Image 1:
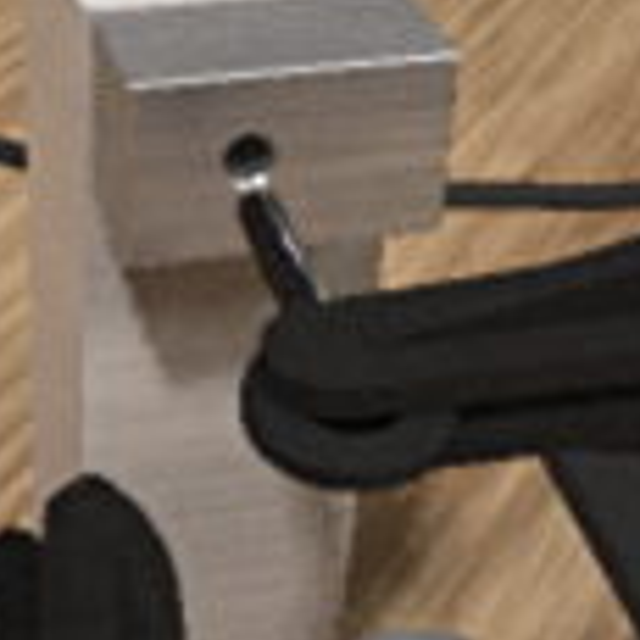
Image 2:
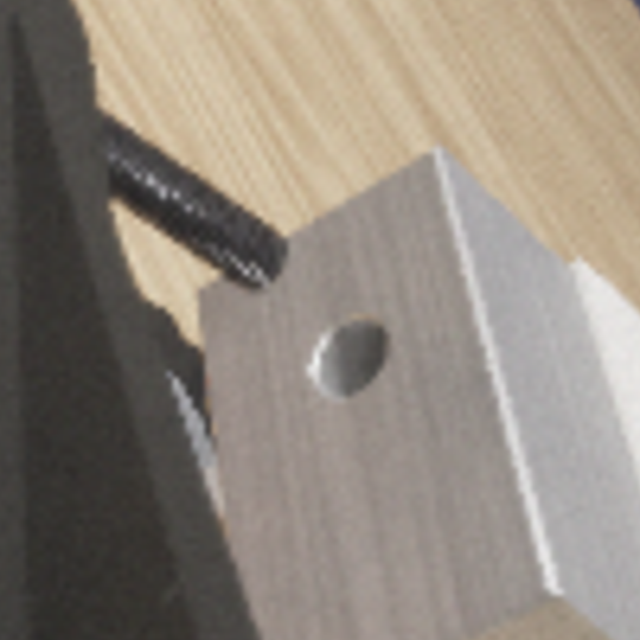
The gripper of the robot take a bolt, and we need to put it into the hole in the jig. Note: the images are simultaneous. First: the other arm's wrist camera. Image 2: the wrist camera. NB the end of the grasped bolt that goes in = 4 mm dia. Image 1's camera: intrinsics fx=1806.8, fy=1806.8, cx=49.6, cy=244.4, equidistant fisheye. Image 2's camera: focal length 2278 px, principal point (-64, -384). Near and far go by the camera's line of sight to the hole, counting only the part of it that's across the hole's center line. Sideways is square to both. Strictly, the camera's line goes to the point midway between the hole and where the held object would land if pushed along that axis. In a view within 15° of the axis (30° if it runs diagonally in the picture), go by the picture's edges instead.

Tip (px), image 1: (256, 206)
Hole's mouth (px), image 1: (250, 159)
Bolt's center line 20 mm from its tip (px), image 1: (326, 357)
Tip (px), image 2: (264, 263)
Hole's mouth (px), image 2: (350, 355)
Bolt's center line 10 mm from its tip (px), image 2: (142, 178)
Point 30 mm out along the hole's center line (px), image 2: (16, 69)
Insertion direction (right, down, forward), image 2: [0.67, 0.64, 0.39]
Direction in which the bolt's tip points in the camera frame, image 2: [0.74, 0.58, 0.35]
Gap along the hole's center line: 7.8 mm
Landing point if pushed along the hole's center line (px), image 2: (344, 332)
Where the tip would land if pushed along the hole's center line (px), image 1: (231, 162)

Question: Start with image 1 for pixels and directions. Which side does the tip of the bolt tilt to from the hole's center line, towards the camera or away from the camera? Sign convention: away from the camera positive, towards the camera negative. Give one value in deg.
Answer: -5

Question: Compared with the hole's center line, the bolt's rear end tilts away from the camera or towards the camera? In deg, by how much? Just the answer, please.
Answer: 5 degrees away
